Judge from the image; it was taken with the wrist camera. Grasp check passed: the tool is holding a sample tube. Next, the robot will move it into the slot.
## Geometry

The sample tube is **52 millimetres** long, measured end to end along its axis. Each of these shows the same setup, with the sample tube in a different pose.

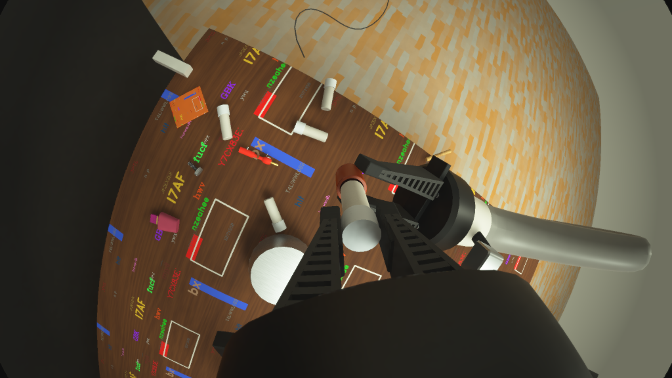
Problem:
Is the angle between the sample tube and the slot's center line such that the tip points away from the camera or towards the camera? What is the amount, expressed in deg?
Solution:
0.0 degrees
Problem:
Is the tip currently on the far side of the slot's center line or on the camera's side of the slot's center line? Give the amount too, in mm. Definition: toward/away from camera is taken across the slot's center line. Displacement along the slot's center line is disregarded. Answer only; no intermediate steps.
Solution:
0.0 mm
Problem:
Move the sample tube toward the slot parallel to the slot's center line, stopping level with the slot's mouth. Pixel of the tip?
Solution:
(351,189)

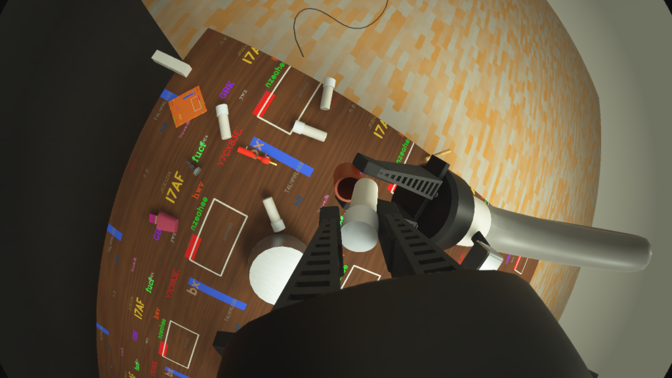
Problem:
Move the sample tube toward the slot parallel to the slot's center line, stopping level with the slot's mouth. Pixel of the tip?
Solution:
(365,187)

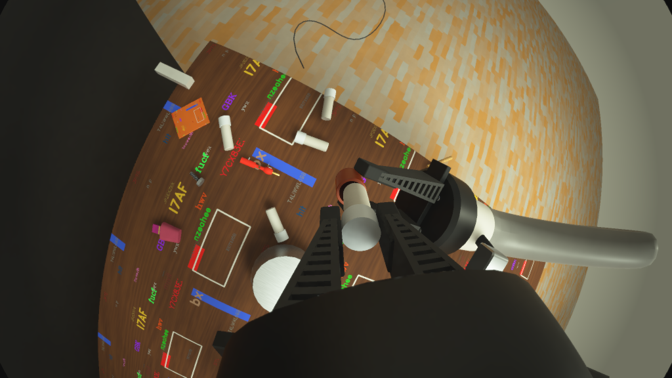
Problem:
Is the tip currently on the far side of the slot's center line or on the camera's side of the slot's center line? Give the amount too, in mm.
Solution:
Far side, 0.9 mm
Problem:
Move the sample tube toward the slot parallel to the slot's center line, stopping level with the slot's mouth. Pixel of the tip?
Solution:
(354,193)

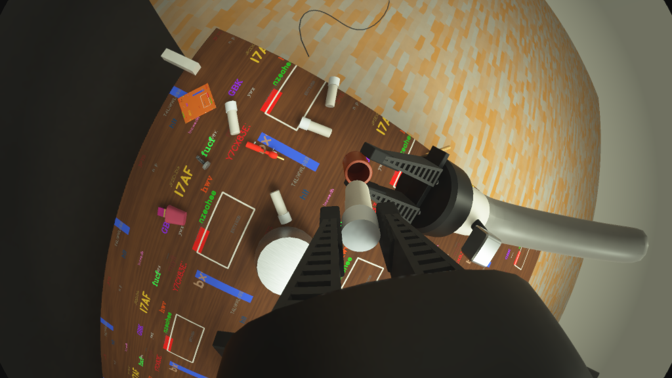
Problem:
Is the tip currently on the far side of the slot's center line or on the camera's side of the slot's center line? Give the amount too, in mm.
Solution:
Far side, 4.3 mm
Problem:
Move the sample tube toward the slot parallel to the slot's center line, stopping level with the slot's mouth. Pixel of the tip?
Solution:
(354,180)

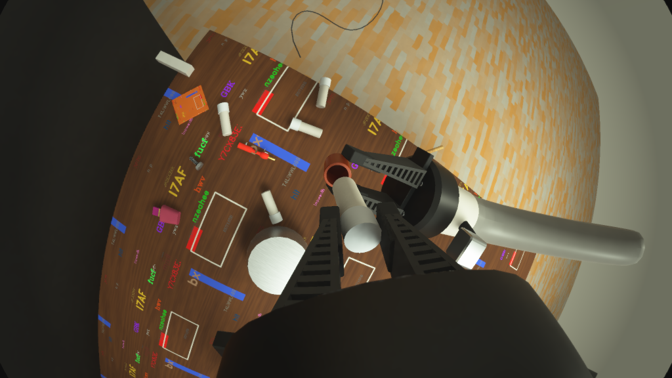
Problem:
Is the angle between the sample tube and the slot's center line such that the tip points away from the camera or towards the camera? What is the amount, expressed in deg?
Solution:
Towards, 5.6 degrees
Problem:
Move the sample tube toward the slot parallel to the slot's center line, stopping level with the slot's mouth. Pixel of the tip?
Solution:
(342,175)

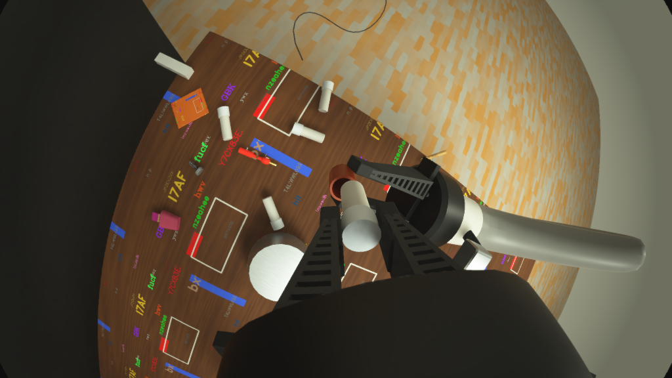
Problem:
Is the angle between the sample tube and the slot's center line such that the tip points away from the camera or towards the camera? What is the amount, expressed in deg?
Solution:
0.0 degrees
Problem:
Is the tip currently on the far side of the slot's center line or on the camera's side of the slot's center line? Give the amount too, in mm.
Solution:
Camera's side, 2.9 mm
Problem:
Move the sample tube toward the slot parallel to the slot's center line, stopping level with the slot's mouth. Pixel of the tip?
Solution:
(350,183)

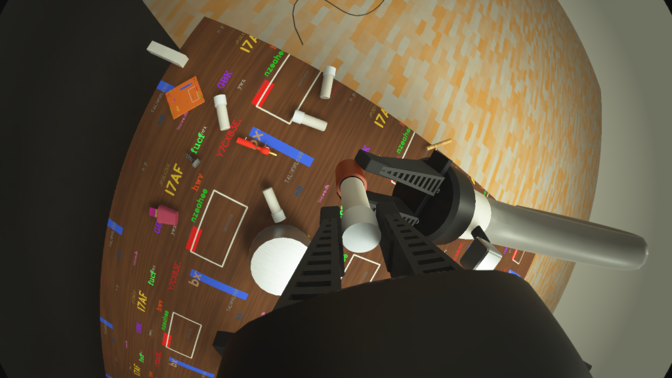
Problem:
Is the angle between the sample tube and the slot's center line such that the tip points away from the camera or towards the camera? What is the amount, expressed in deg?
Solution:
0.0 degrees
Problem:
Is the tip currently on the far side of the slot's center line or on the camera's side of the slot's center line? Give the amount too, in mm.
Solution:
Camera's side, 0.2 mm
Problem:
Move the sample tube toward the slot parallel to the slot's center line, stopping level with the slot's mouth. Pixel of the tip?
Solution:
(351,187)

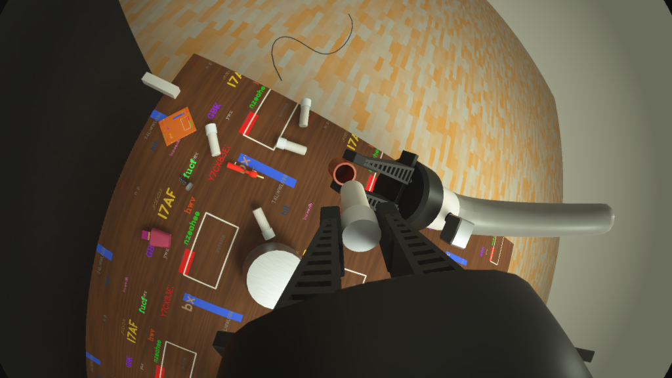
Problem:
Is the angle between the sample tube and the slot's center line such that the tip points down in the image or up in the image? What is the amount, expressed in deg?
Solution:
Up, 6.7 degrees
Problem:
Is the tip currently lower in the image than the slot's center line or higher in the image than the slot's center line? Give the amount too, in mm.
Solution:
Lower, 0.4 mm
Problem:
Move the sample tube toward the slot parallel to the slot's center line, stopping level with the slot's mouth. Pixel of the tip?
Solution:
(338,174)
